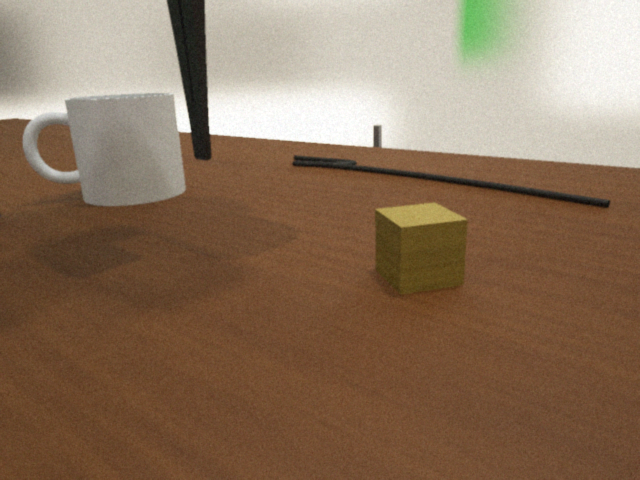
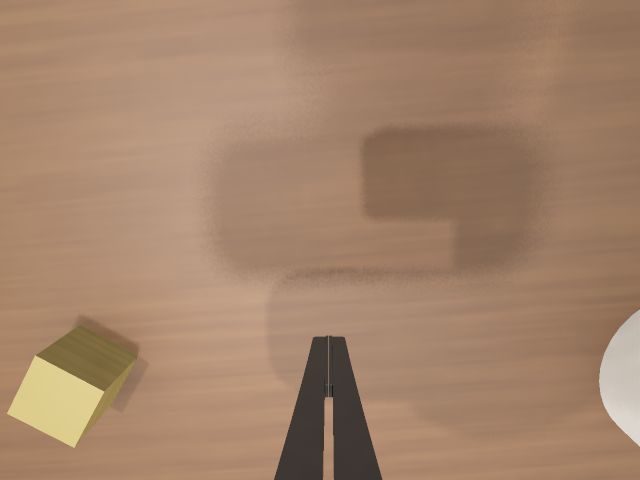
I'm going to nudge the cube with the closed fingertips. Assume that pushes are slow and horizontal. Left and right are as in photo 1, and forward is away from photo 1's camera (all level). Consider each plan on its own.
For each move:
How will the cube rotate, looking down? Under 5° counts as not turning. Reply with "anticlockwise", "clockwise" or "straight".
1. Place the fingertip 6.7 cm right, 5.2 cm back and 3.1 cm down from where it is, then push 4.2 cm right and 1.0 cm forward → clockwise
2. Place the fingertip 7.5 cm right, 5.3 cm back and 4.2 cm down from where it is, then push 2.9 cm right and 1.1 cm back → anticlockwise
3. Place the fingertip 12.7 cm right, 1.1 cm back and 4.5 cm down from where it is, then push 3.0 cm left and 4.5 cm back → anticlockwise
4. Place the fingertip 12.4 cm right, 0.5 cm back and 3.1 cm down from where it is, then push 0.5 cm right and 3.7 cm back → clockwise
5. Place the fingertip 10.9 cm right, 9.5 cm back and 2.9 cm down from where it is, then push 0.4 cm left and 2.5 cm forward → clockwise
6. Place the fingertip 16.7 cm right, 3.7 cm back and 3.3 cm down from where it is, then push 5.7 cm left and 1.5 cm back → anticlockwise
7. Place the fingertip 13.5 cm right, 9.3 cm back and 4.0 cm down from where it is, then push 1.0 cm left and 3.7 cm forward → anticlockwise
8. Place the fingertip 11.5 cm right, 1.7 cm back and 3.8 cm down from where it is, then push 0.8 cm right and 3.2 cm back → clockwise
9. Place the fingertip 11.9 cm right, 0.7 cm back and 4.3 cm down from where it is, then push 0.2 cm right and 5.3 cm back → clockwise
